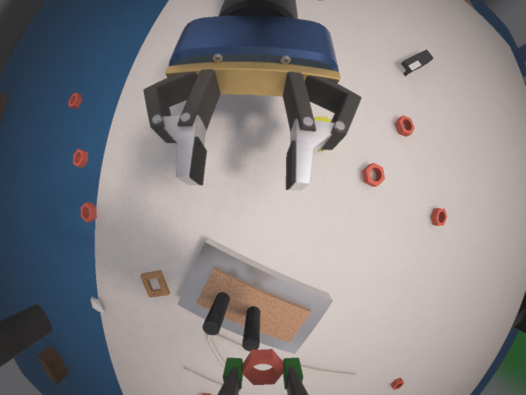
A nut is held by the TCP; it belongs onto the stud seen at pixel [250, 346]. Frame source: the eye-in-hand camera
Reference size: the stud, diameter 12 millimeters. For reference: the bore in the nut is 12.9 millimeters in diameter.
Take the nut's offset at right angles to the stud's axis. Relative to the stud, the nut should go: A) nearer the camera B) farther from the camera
B

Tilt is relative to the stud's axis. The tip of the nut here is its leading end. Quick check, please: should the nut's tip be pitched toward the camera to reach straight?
Yes

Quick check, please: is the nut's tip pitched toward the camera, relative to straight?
No

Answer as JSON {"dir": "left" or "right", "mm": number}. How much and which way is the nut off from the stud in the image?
{"dir": "right", "mm": 8}

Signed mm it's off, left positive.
-8 mm
